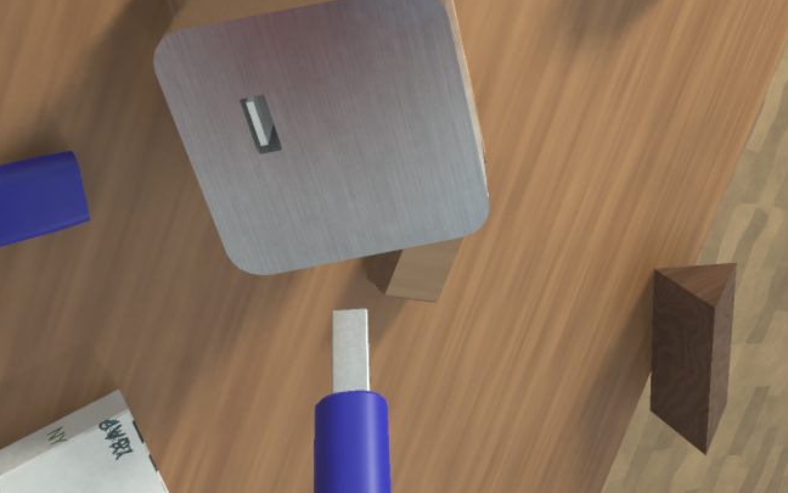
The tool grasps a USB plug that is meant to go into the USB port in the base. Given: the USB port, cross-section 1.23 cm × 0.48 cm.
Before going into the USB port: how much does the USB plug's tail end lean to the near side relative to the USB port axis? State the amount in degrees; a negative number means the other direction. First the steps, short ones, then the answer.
Tip at (350, 332)
20 mm back along its center line: (353, 485)
If it were straight, that would be at (340, 451)
The difference has a component of 41.9 px to the far side
At about 6.38 px/mm, that's 41.9 / 6.38 = 6.6 mm
Its tail end leans asin(6.6 / 20) = 19° that way, so its tip points to the near side
=> -19
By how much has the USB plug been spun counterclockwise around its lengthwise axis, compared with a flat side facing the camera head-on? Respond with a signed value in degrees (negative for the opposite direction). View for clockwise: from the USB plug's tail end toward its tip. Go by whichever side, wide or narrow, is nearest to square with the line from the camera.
1
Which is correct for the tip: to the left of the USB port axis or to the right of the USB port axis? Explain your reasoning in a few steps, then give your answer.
Tip at (350, 332), USB port at (261, 125)
Gap along the axis ≈ 67.3 mm
Pushed straight in, it lands at (371, 98)
Its miss has a component of 102.9 px right
Scale that way ≈ 5.36 px/mm
Offset = 102.9 / 5.36 = 19.2 mm
=> right
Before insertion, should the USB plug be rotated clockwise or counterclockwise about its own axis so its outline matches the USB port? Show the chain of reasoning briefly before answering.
Across its tip, its midline runs from (333, 333) to (368, 331)
Matched to the USB port, that would run from (333, 335) to (367, 329)
So it's rolled about 13° clockwise
=> counterclockwise
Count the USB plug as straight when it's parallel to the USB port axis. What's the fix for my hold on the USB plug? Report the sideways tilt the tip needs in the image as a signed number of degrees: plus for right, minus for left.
7°
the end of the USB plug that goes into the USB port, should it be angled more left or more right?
right
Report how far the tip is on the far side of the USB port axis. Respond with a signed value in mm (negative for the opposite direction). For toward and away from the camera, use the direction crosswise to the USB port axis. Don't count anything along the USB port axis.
-10.0
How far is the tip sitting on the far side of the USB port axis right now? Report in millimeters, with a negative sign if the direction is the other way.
-10.0
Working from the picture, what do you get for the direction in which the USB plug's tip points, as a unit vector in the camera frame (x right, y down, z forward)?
[-0.14, -0.75, 0.65]
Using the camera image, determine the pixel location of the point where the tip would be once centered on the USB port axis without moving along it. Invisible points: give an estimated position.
(189, 371)
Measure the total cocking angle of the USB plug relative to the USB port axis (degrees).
21
